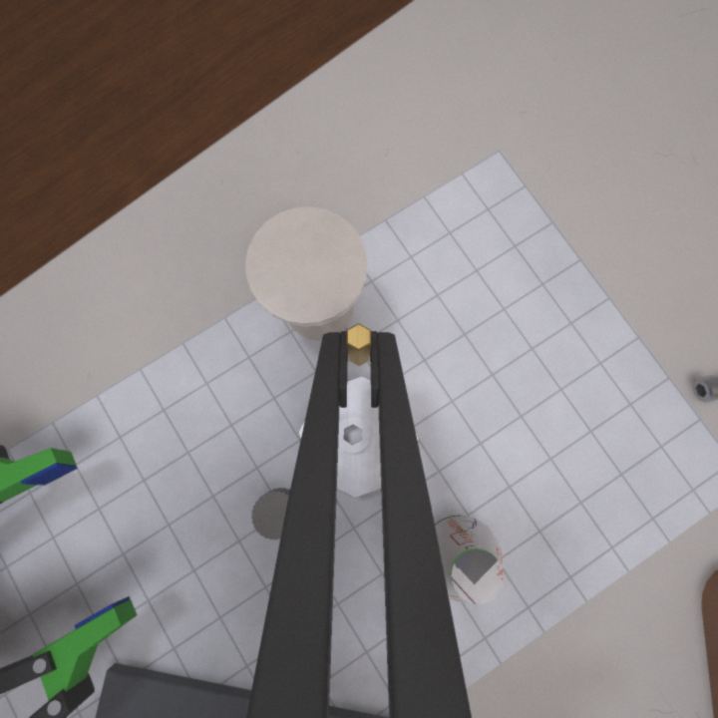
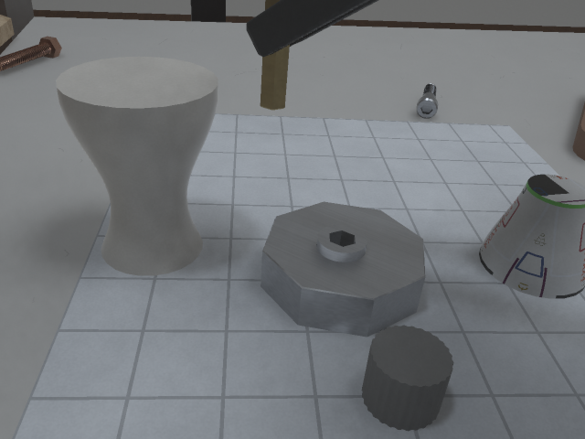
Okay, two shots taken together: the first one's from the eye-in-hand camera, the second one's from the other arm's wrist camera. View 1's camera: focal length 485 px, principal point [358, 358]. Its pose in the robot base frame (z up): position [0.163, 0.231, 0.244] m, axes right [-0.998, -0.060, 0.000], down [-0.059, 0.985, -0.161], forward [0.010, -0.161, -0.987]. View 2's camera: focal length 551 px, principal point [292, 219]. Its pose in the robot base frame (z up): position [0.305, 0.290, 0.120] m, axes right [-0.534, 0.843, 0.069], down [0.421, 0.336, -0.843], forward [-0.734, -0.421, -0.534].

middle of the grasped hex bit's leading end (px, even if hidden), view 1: [359, 355]
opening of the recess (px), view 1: [352, 434]
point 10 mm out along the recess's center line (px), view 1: [352, 434]
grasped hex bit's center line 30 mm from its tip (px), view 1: [358, 341]
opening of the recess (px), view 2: [342, 238]
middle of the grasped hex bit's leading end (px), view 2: [272, 105]
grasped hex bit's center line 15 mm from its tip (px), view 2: [275, 58]
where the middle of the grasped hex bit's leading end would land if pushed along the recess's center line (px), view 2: [267, 206]
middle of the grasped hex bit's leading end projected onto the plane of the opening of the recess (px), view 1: [359, 368]
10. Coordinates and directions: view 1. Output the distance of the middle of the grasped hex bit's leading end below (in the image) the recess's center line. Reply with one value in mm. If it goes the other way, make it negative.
-31
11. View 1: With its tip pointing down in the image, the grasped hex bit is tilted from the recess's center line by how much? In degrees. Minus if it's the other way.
-1
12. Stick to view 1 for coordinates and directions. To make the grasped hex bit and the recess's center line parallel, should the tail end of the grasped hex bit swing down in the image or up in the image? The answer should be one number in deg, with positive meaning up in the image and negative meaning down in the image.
1
